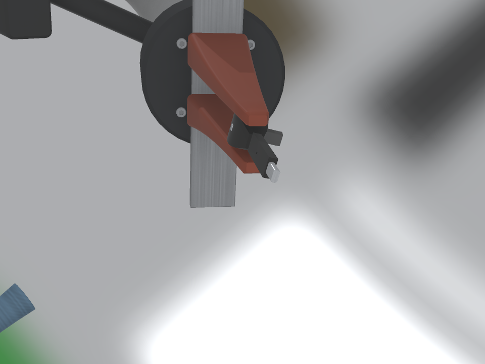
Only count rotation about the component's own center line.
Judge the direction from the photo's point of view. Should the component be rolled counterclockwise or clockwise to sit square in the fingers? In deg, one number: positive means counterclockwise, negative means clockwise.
13.4
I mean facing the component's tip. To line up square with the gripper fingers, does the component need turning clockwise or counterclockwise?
counterclockwise
